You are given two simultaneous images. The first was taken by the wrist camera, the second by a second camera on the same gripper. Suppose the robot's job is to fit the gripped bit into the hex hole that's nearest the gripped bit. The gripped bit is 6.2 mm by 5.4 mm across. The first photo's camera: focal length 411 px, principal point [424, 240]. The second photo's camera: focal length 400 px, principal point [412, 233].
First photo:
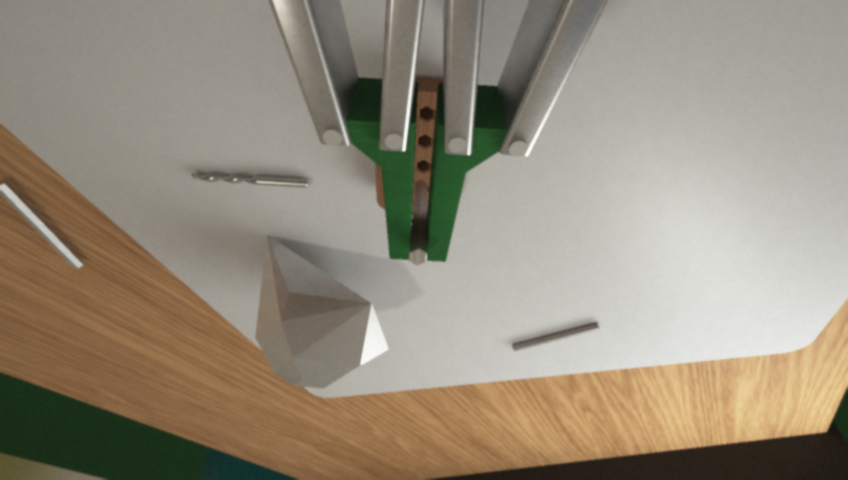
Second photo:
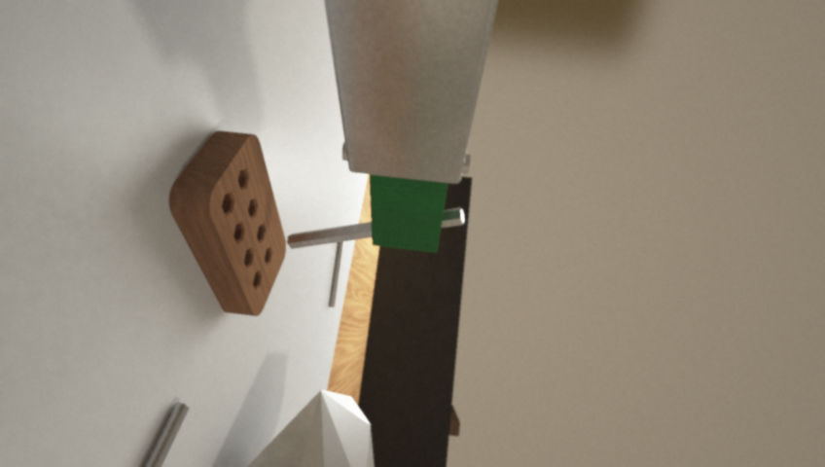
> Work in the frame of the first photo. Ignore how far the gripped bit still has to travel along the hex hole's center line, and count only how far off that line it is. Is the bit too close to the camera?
No.

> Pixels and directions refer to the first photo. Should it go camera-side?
Yes.

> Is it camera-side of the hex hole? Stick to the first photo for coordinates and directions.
No.

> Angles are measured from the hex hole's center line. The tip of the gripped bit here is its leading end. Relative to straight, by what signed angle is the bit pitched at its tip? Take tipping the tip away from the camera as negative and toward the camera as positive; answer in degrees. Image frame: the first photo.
-21°

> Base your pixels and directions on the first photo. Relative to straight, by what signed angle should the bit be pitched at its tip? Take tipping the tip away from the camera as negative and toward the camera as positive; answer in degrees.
+21°

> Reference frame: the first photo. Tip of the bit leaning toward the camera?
No
